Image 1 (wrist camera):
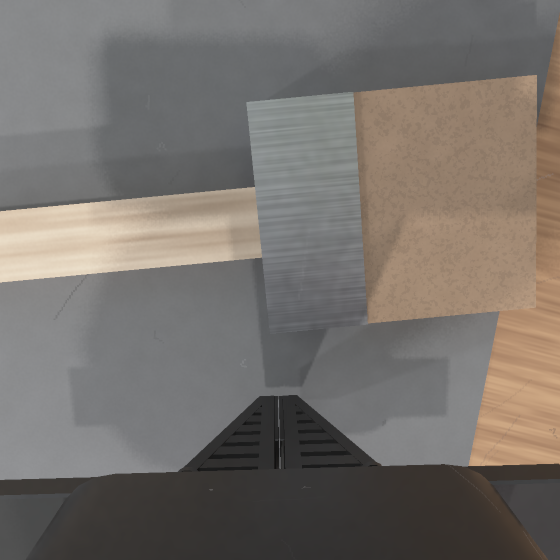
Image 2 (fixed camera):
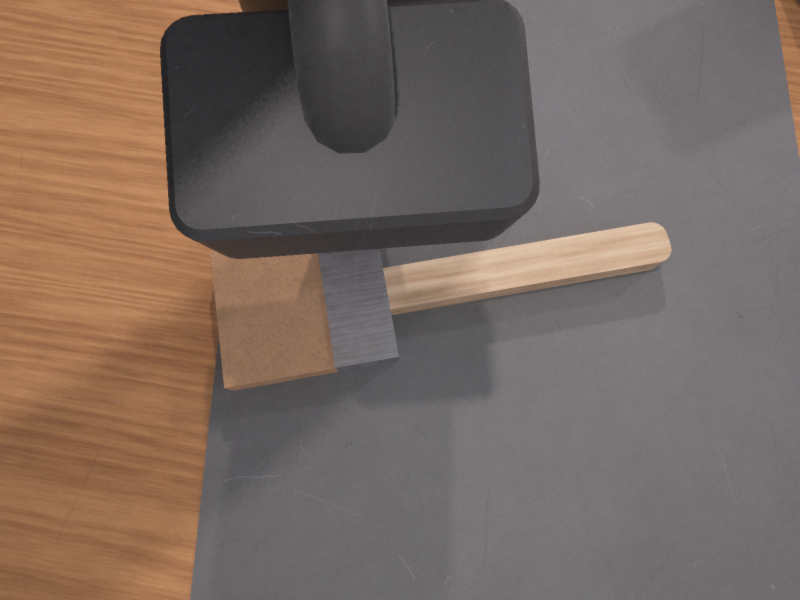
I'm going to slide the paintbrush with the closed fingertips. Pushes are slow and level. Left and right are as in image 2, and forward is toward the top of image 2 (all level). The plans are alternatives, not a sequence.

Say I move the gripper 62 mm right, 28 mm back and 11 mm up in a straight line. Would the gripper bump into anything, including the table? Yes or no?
No

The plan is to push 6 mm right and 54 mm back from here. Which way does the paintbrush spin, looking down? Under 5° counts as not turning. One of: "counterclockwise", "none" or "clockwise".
counterclockwise

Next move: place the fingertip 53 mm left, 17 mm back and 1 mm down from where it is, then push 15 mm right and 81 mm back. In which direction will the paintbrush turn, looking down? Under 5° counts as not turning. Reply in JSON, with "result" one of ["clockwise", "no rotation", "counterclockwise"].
{"result": "counterclockwise"}
